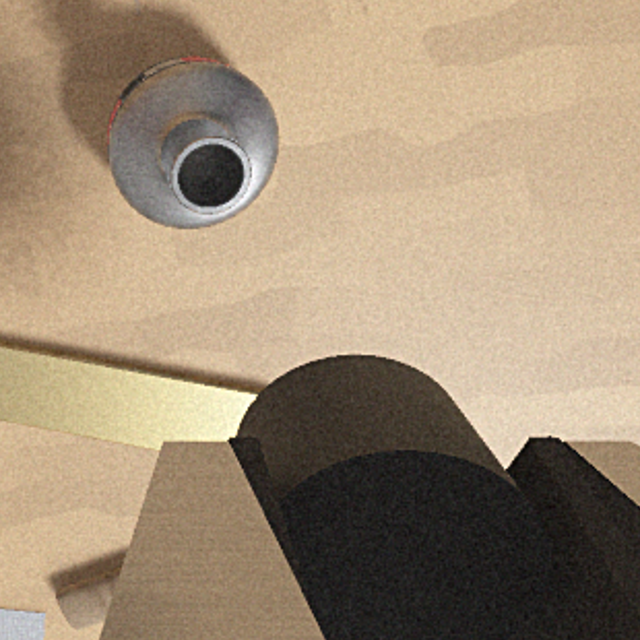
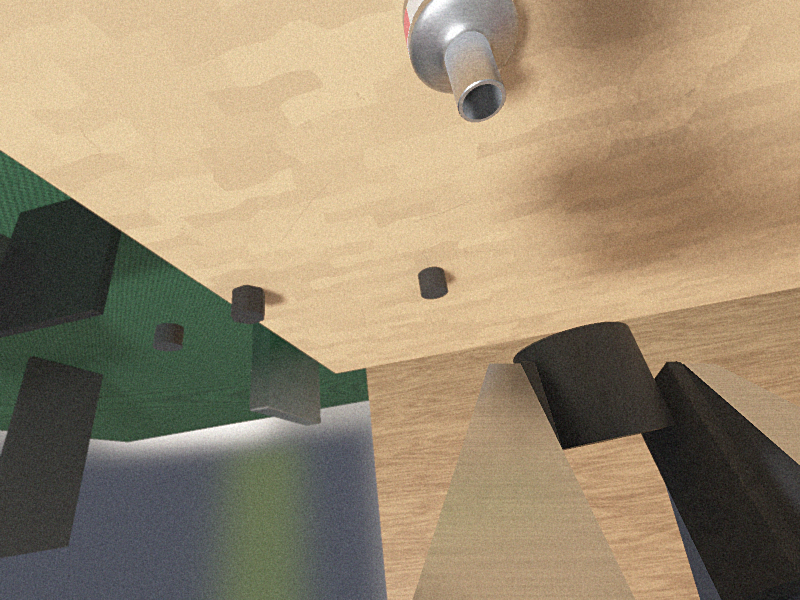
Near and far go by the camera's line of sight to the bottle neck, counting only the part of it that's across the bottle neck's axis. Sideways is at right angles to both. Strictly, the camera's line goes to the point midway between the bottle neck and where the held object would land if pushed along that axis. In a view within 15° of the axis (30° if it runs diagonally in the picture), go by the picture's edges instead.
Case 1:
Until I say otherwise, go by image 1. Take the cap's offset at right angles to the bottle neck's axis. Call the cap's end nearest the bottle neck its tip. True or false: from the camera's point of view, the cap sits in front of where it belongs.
False

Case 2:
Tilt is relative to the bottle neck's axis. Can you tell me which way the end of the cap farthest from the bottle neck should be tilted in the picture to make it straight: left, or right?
Right

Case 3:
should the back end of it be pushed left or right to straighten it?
right
